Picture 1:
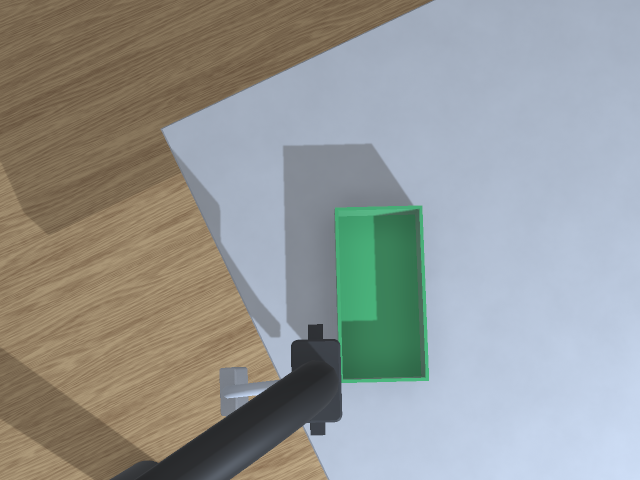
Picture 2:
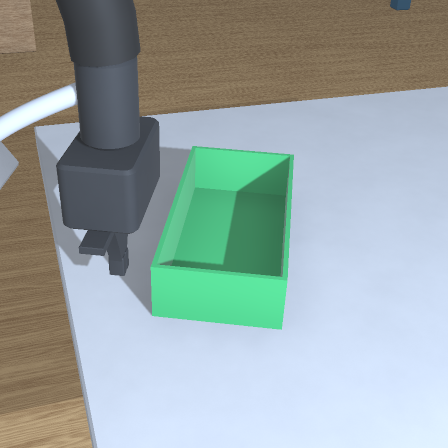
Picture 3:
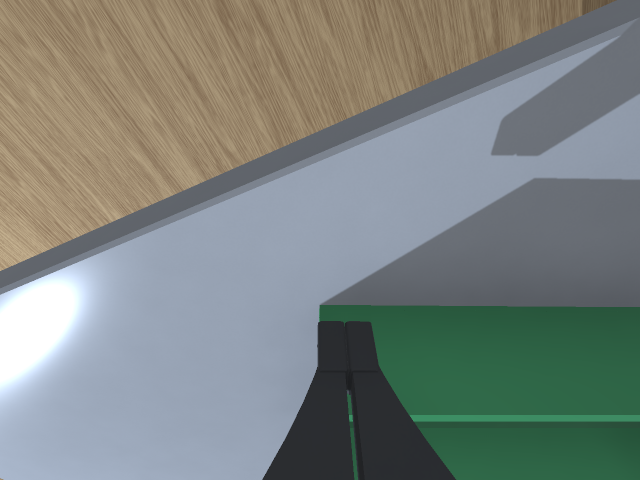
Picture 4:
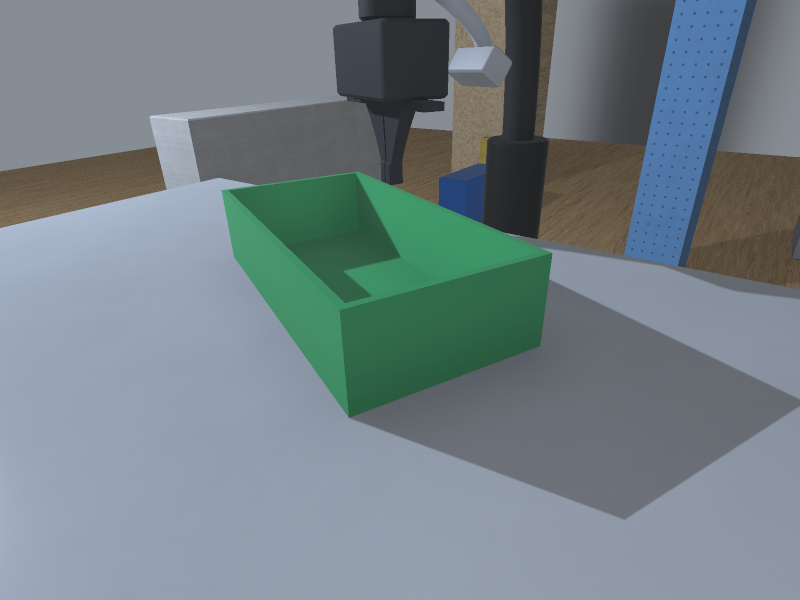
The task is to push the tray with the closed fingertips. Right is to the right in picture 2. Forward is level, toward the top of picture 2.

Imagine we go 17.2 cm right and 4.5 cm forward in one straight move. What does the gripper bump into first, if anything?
The tray
